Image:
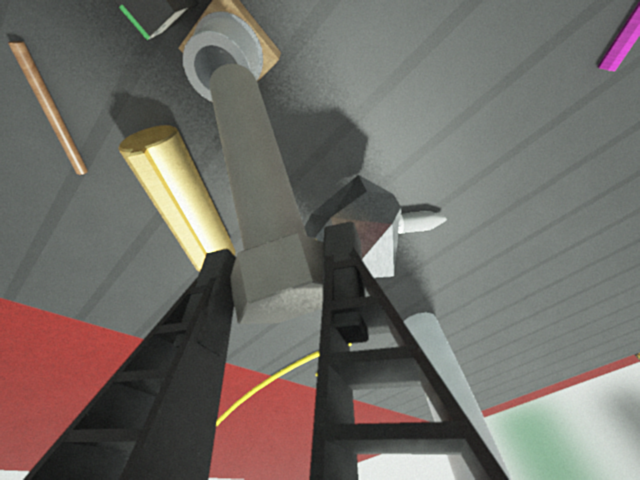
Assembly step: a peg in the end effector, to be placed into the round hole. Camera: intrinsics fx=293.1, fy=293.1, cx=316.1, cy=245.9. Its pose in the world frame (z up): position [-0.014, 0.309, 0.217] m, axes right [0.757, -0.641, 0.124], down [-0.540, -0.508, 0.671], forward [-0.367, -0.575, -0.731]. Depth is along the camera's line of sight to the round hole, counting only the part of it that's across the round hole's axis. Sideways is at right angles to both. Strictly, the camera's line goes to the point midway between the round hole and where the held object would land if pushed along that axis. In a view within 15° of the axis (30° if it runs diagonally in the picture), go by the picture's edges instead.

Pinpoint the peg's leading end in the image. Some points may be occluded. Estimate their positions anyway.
(233, 84)
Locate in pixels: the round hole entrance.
(217, 71)
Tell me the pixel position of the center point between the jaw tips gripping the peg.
(280, 247)
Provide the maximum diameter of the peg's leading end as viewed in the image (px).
39 px
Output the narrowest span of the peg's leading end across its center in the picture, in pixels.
35 px
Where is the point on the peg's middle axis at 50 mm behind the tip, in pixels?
(255, 167)
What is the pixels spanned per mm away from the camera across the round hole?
2.0
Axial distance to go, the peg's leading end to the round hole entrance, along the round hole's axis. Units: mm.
12.5 mm
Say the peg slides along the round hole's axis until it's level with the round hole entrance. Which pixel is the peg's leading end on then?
(238, 73)
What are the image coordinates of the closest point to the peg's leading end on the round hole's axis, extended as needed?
(210, 82)
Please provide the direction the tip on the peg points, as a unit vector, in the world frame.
[0.09, 0.37, -0.92]
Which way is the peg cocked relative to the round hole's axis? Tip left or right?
Left
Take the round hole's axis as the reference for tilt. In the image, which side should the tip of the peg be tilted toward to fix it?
Right
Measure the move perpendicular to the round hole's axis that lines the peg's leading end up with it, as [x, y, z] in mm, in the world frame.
[-7.0, 7.0, -1.4]
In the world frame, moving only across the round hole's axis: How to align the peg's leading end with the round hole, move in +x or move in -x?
-x
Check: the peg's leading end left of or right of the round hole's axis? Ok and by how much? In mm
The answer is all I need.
Right, 8.0 mm
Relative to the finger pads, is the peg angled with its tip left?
Yes
